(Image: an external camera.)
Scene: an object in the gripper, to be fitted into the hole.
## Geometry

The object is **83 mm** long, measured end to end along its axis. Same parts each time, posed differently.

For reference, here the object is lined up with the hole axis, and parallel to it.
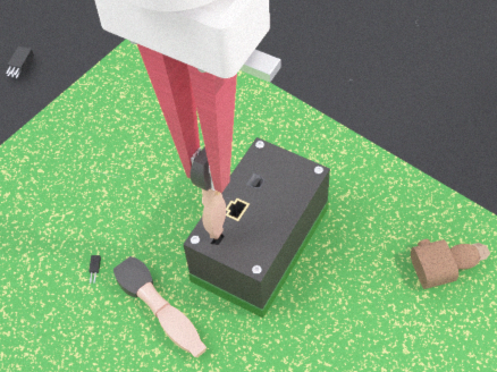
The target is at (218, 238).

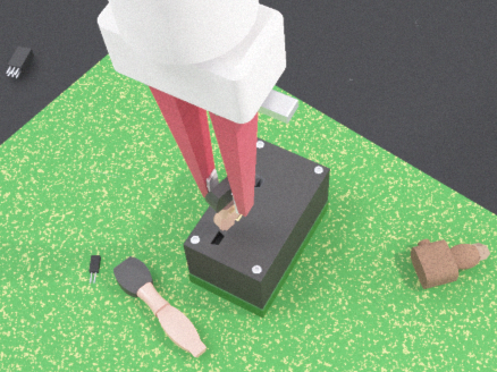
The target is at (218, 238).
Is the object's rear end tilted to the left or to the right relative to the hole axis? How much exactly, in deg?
0°
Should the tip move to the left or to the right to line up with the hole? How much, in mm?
Left, 7 mm
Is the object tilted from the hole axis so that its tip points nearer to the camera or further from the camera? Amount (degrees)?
Further, 17°
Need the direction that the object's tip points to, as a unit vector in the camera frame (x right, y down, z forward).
[-0.02, 0.31, 0.95]

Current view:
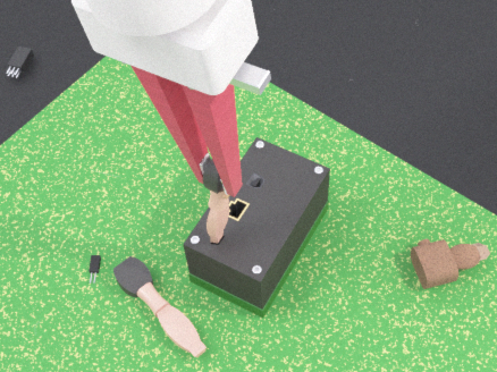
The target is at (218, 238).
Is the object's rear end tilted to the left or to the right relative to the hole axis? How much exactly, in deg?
Right, 5°
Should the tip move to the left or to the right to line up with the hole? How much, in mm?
0 mm
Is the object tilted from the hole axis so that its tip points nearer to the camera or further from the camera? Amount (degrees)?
Nearer, 1°
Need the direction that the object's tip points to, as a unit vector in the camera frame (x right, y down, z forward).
[-0.06, 0.59, 0.81]

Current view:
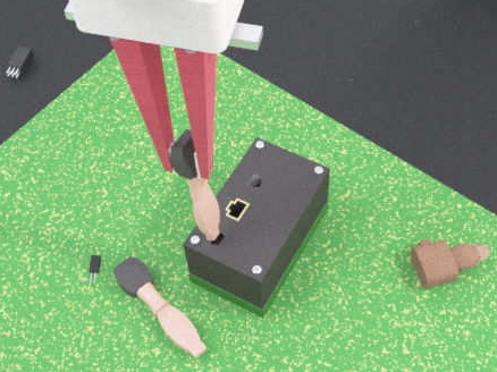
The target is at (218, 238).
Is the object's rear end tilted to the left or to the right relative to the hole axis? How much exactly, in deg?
Left, 5°
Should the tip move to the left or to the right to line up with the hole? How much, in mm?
Right, 2 mm
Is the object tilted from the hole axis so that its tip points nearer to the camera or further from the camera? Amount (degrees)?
Nearer, 9°
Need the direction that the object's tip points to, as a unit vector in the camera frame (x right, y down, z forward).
[0.15, 0.68, 0.72]

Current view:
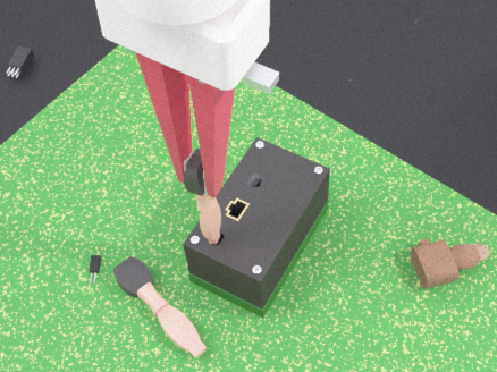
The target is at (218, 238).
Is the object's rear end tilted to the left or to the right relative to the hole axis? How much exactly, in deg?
Left, 2°
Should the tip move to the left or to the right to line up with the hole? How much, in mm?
Right, 2 mm
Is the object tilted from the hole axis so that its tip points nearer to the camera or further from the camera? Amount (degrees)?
Nearer, 1°
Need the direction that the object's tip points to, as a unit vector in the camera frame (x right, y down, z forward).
[0.07, 0.58, 0.81]
